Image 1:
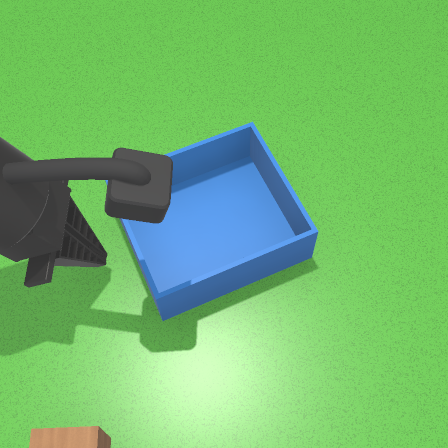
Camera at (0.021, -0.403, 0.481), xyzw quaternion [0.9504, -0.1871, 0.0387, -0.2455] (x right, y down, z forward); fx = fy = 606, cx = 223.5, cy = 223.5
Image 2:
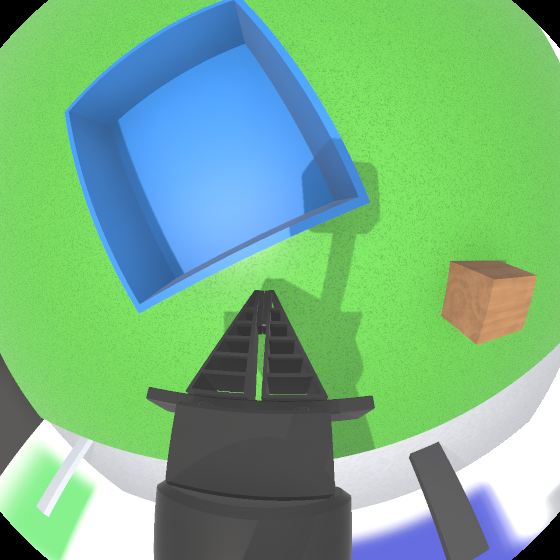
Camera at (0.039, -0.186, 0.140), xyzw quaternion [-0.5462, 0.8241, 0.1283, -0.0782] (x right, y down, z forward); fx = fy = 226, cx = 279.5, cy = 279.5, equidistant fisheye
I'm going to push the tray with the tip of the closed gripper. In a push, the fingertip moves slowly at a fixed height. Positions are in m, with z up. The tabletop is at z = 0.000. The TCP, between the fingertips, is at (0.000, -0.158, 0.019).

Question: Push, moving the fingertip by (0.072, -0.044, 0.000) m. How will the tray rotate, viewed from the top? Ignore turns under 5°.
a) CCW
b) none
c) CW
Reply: a
